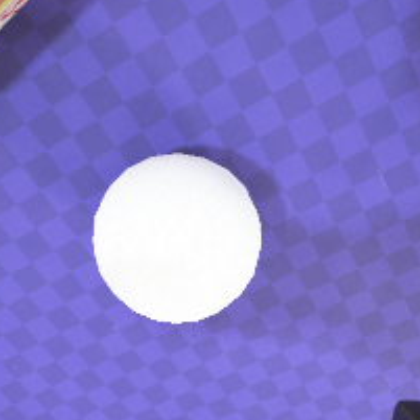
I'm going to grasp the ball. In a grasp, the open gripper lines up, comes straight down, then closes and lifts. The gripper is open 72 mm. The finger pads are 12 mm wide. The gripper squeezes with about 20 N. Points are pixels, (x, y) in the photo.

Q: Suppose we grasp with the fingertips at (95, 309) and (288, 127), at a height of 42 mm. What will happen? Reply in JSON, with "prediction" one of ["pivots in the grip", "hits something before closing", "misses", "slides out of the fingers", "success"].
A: {"prediction": "slides out of the fingers"}
